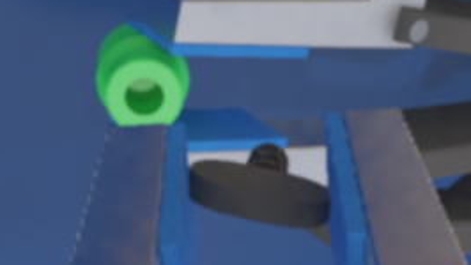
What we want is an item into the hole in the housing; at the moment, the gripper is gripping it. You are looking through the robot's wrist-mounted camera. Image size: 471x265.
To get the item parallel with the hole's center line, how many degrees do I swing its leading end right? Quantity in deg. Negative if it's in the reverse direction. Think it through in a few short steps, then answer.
Leading end at (268, 162)
20 mm back along its center line: (257, 200)
If it were straight, that would be at (288, 216)
The difference has a component of 27.3 px left
At about 8.13 px/mm, that's 27.3 / 8.13 = 3.4 mm
Its rear end leans asin(3.4 / 20) = 10° that way, so its leading end points right
=> -10

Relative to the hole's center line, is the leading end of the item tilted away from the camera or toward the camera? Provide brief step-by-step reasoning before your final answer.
Leading end at (268, 162)
20 mm back along its center line: (257, 200)
If it were straight, that would be at (288, 216)
The difference has a component of 21.0 px toward the camera
At about 7.48 px/mm, that's 21.0 / 7.48 = 2.8 mm
Its rear end leans asin(2.8 / 20) = 8° that way, so its leading end points away from the camera
=> away

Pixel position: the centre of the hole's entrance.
(144, 96)

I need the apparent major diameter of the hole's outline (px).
40

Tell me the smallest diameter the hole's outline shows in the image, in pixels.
38

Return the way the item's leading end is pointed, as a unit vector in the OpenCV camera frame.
[0.06, -0.24, 0.97]

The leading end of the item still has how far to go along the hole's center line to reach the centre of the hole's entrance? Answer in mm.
37.8 mm

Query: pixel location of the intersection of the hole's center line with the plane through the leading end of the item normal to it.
(150, 173)

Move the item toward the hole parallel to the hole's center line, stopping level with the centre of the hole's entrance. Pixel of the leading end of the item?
(241, 88)
